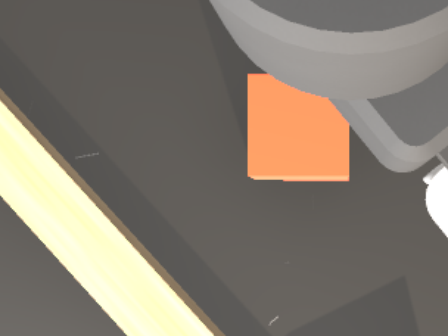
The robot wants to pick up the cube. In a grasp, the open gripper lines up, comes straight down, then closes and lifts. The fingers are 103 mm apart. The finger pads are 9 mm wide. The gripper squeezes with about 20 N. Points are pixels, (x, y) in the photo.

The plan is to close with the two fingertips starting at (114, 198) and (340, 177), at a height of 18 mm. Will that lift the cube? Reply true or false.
false
